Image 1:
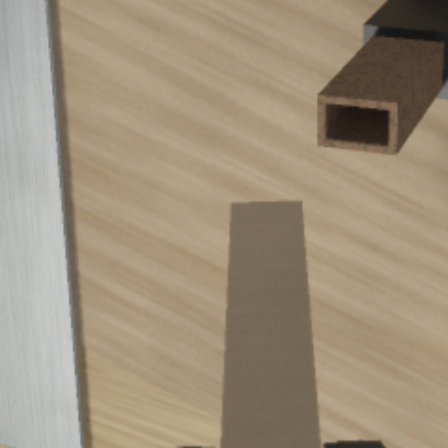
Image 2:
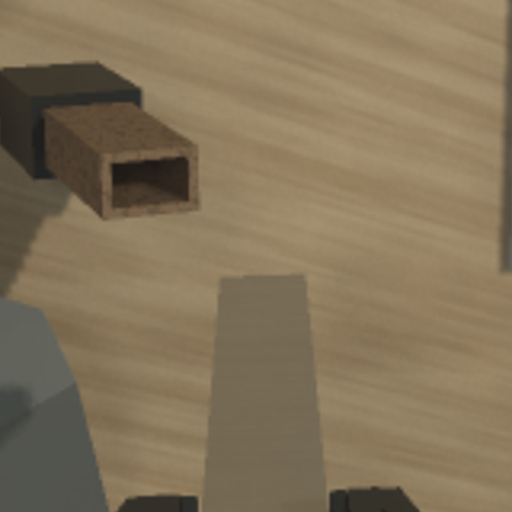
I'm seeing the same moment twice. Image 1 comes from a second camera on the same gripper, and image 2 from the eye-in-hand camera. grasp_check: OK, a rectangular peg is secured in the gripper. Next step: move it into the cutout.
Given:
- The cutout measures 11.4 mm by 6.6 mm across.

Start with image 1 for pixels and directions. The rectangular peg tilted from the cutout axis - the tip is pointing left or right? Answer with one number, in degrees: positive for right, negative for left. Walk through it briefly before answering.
Tip at (267, 216)
50 mm back along its center line: (270, 415)
If it were straight, that would be at (112, 402)
The difference has a component of 149.9 px right
At about 8.81 px/mm, that's 149.9 / 8.81 = 17.0 mm
Its back end leans asin(17.0 / 50) = 20° that way, so its tip points left
Answer: -20

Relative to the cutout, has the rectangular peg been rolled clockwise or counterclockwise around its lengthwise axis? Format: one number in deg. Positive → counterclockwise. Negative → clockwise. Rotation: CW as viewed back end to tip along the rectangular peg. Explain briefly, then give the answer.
Across its tip, its midline runs from (235, 218) to (299, 215)
Matched to the cutout, that would run from (234, 217) to (299, 216)
So it's rolled about 1° counterclockwise
Answer: 1

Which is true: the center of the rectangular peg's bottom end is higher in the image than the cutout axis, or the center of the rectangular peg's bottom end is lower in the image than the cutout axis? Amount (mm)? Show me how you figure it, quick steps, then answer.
Tip at (267, 216), cutout at (356, 125)
Gap along the axis ≈ 46.5 mm
Pushed straight in, it lands at (357, 108)
Its miss has a component of 16.4 px up in the image
Scale that way ≈ 5.44 px/mm
Offset = 16.4 / 5.44 = 3.0 mm
Answer: 3.0 mm higher
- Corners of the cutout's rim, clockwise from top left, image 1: (325, 103), (389, 110), (388, 146), (325, 139)
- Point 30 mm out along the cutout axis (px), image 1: (303, 191)
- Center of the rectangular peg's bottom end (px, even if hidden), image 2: (263, 295)
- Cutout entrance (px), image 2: (150, 183)
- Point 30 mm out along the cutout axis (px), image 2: (217, 235)
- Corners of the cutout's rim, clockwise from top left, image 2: (111, 164), (188, 156), (189, 201), (113, 209)
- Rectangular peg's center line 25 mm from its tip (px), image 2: (264, 370)
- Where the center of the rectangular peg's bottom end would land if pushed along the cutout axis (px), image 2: (151, 203)
